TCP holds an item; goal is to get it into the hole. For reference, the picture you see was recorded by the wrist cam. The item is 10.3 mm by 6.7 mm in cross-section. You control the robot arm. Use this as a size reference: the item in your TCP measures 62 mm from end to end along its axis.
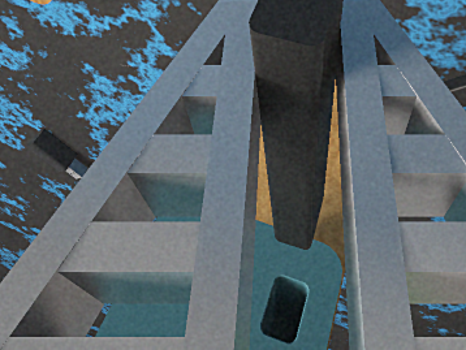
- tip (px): (299, 214)
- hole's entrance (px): (285, 307)
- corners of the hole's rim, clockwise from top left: (277, 273), (309, 285), (294, 345), (259, 331)
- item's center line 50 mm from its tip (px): (299, 64)
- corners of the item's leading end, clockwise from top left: (290, 180), (325, 191), (309, 251), (272, 239)
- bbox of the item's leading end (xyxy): [272, 180, 325, 251]
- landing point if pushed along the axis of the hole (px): (293, 278)
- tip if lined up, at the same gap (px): (290, 247)

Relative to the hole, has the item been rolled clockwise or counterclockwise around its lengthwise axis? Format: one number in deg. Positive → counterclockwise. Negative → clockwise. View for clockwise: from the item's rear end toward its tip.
0.6

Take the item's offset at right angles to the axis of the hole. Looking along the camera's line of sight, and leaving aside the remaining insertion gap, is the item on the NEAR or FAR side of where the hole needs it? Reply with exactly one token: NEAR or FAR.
FAR

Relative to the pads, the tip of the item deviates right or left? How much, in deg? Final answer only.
0.0°

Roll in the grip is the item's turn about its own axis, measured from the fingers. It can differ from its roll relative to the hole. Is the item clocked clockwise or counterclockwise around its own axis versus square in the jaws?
clockwise

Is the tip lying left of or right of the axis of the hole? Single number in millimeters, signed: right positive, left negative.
1

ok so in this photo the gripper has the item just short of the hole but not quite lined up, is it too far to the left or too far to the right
too far to the right

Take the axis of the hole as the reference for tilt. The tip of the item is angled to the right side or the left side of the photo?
It is angled to the right side.

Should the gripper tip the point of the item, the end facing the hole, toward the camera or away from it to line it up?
Toward the camera
